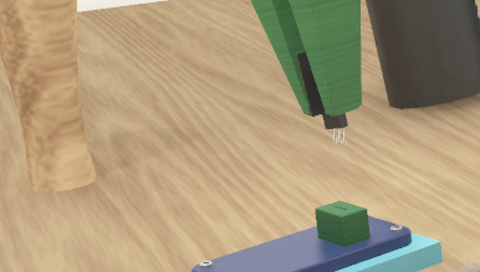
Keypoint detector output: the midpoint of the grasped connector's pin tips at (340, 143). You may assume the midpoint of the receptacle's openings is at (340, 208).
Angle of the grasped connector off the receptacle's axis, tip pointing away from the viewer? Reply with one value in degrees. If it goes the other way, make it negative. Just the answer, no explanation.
-4
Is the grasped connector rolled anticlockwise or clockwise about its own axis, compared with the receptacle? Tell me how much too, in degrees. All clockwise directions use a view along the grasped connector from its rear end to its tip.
Unclear from this view: somewhere between 3 degrees clockwise and 32 degrees anticlockwise. I'd look again from closer, or from another side.
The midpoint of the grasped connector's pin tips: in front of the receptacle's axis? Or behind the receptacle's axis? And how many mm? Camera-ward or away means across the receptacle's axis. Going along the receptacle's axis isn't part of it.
Behind, 1.9 mm
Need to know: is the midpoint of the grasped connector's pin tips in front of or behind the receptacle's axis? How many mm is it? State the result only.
Behind, 1.9 mm
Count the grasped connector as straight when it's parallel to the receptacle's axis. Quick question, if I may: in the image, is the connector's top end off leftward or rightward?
It is off 7° leftward.
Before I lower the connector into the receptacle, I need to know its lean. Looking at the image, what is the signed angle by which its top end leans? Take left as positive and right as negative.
7°
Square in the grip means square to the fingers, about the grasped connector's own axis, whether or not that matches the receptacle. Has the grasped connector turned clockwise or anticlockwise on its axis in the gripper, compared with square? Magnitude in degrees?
Unclear from this view: probably between 9 degrees clockwise and 26 degrees anticlockwise. I'd look again from closer, or from another side.
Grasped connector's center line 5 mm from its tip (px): (337, 130)
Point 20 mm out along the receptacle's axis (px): (334, 156)
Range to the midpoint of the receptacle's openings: 48.6 cm
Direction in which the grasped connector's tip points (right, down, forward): [0.20, 0.95, 0.25]
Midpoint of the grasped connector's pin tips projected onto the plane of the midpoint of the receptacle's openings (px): (347, 205)
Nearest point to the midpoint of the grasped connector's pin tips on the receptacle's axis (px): (333, 145)
